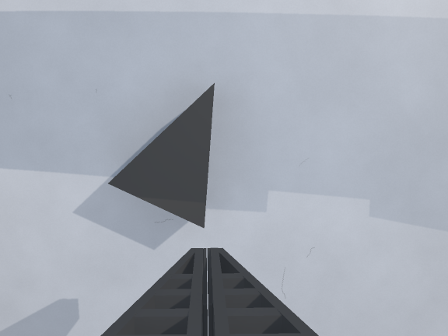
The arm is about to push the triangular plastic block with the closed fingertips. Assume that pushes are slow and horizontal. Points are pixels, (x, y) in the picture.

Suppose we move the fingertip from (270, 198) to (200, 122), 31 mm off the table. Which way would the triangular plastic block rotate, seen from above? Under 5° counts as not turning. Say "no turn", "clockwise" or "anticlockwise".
anticlockwise
